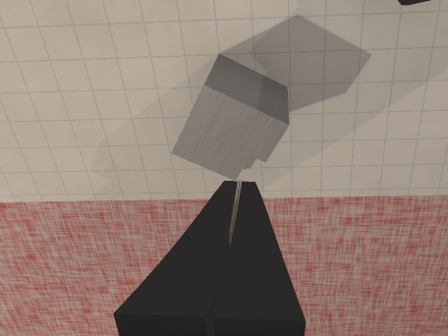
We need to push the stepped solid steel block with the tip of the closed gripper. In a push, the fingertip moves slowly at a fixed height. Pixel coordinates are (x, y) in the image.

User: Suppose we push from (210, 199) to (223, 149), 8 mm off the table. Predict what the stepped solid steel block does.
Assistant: It slides along with almost no turn.
